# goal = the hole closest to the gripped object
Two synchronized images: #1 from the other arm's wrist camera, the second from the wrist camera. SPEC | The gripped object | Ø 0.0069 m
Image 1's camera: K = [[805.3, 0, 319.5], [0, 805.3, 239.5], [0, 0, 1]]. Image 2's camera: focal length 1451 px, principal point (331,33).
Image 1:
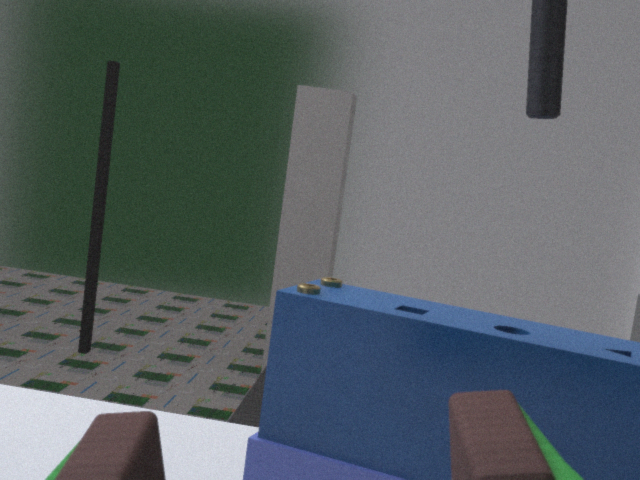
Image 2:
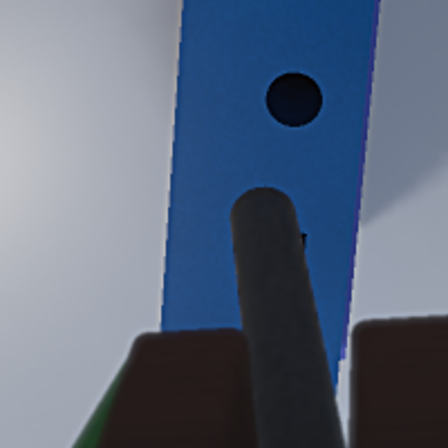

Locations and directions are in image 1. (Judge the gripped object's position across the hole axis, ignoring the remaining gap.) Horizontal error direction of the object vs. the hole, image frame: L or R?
L

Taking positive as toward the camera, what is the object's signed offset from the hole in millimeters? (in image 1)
-1.1 mm

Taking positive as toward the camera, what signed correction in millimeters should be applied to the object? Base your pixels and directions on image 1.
+1.1 mm

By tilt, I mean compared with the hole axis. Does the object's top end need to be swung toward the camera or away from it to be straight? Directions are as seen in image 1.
The top end needs to be swung away from the camera.

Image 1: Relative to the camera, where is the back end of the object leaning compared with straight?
Toward the camera
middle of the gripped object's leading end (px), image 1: (542,118)
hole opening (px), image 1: (511,330)
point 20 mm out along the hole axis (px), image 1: (527,237)
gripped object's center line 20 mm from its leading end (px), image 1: (548,17)
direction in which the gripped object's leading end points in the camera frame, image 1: [0.00, 0.98, 0.21]
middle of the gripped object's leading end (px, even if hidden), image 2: (262,214)
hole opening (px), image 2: (294,99)
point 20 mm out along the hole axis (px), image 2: (285,141)
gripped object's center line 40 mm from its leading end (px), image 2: (296,425)
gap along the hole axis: 44.8 mm
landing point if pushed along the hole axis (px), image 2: (286,105)
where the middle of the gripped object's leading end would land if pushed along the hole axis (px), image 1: (508,328)

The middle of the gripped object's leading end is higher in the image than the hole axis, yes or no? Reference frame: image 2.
no

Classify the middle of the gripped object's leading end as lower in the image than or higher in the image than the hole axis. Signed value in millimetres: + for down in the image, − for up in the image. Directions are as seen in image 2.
0.8

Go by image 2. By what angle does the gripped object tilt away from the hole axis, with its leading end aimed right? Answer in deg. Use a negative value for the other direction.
-8

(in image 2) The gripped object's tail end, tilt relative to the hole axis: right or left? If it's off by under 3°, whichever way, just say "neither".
right

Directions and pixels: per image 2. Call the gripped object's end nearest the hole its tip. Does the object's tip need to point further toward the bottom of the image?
Yes
